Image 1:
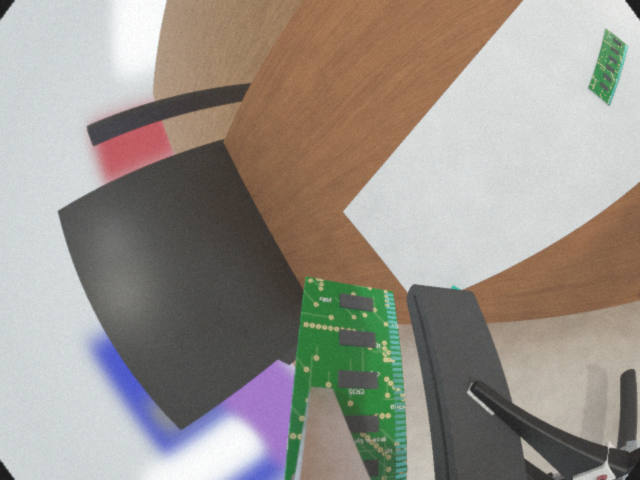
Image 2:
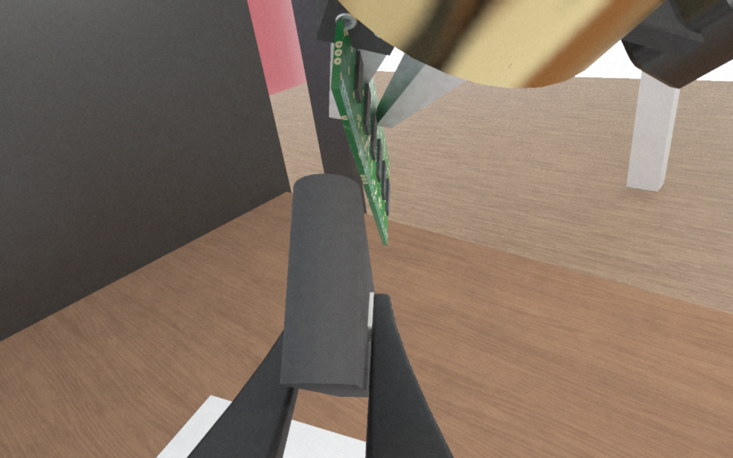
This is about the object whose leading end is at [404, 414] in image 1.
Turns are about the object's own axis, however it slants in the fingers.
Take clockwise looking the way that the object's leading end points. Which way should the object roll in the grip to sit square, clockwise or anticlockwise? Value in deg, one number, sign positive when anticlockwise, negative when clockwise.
26
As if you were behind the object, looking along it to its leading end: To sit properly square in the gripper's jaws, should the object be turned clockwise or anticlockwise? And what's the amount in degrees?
26° anticlockwise
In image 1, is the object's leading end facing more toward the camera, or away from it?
Away
